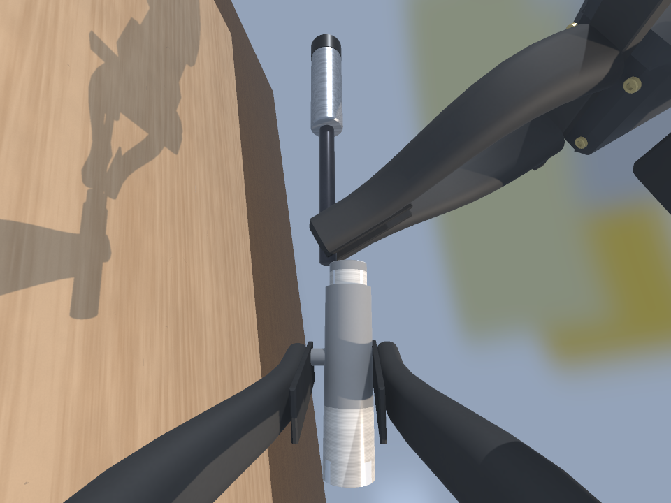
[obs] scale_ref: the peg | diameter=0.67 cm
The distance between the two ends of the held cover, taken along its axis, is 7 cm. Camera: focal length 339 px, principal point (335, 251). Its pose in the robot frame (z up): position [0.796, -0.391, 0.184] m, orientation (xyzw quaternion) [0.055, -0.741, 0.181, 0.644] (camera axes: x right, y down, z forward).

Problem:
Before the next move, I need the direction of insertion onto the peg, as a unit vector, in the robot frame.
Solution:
[0.00, -0.99, 0.14]
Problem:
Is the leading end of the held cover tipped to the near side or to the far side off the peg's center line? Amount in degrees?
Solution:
near side, 3°
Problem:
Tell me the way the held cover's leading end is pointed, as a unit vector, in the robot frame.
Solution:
[0.05, -0.98, 0.17]
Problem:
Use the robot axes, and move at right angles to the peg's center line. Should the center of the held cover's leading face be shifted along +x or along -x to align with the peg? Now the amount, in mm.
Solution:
-x, 3.8 mm
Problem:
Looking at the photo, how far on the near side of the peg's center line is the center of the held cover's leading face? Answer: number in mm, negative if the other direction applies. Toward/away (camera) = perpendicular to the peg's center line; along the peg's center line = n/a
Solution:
5.0
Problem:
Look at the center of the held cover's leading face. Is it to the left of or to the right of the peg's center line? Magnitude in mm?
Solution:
right, 7.7 mm
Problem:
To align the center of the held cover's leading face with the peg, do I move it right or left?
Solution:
left
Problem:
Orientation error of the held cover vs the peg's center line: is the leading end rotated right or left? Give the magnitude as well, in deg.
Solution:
right, 1°
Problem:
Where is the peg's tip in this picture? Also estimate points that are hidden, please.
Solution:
(328, 264)
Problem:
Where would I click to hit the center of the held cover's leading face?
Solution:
(348, 263)
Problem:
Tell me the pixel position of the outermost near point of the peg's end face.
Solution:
(327, 262)
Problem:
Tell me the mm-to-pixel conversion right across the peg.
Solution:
2.6
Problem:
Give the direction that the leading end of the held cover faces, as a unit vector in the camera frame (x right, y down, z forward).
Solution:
[0.01, -0.96, 0.27]
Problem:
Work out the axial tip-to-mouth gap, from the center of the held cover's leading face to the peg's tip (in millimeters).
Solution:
1.5 mm
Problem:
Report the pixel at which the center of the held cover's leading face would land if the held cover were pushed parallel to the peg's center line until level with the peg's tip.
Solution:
(348, 260)
